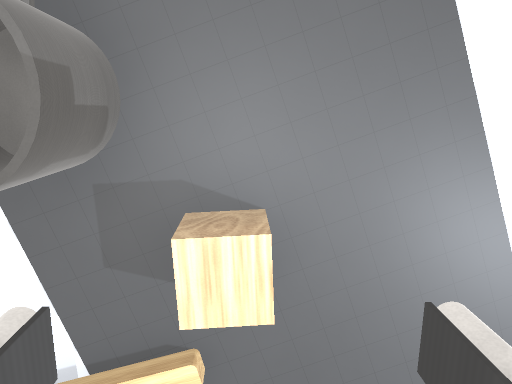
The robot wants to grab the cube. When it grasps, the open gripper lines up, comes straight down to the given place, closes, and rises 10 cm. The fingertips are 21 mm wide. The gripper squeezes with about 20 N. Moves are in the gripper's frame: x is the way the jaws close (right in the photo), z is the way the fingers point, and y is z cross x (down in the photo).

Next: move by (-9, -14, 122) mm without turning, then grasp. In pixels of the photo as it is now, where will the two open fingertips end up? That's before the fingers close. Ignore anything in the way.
(140, 192) and (309, 192)

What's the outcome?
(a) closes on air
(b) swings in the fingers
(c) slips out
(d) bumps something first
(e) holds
a
